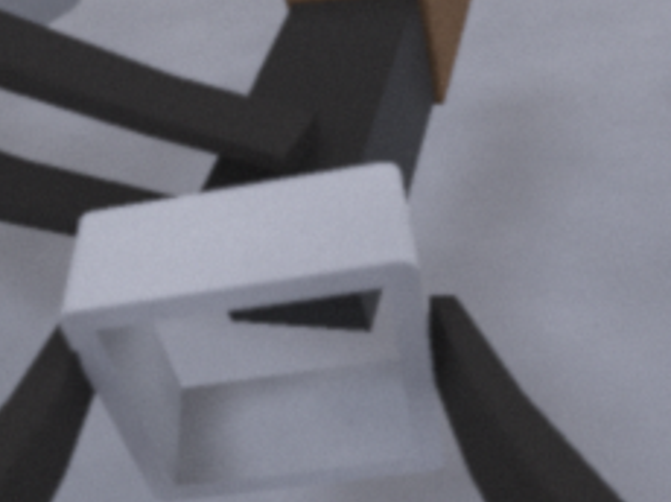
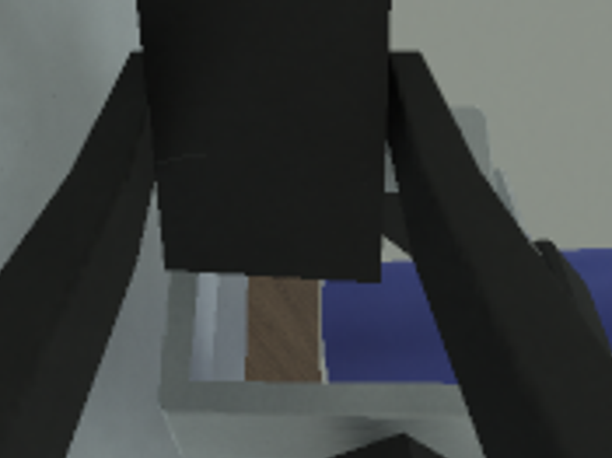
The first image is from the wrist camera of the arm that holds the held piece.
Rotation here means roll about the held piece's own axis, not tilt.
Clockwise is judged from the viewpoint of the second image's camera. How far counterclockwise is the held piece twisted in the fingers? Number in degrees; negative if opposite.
-12
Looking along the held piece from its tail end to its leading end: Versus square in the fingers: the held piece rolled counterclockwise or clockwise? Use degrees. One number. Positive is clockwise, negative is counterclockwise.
-12
